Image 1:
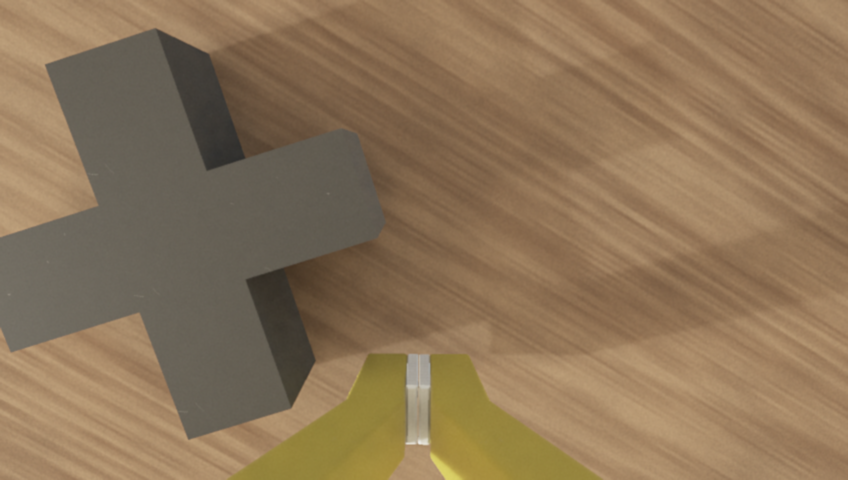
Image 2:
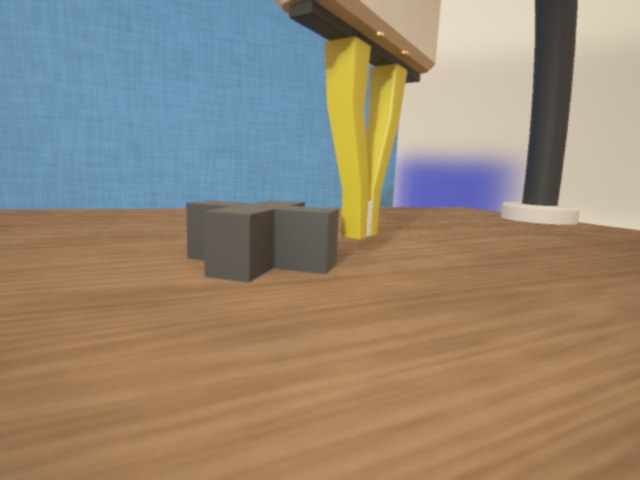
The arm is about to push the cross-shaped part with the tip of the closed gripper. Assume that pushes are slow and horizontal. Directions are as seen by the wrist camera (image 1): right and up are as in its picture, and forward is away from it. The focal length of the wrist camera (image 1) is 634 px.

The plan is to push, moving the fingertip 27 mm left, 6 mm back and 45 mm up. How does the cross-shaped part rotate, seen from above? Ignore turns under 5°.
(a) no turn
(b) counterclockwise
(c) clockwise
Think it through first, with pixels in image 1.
The push goes from [418, 379] to [298, 190].
In image 1, it goes mostly up.
The center of mass is at [199, 233].
The push's line passes right of the center of mass.
Pushing up, right of the center of mass, turns it counterclockwise.
Answer: b
